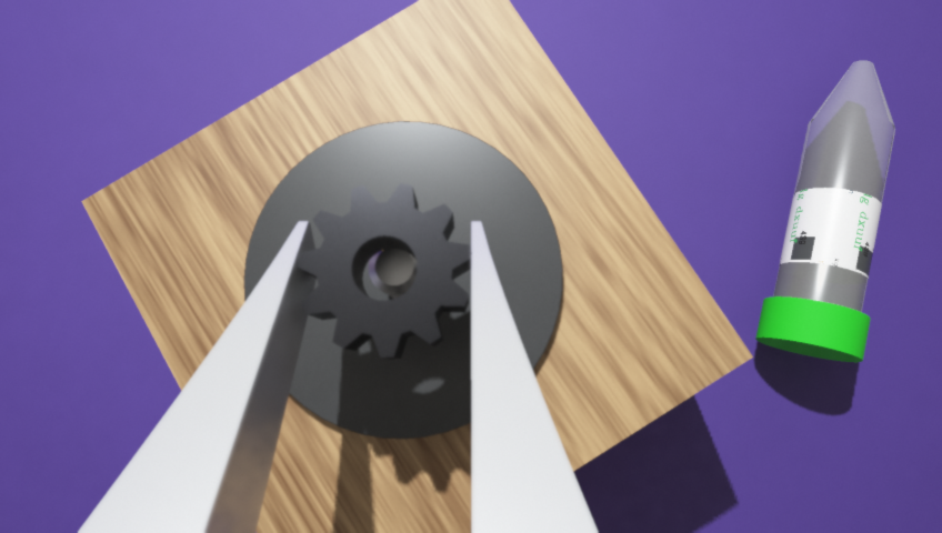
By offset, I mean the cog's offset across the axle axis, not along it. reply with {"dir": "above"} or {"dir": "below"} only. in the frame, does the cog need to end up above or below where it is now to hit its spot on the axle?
{"dir": "above"}
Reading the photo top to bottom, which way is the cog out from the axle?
Toward the bottom
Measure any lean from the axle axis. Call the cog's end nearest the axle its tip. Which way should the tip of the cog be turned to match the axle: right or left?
Right
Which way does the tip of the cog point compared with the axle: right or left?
Left
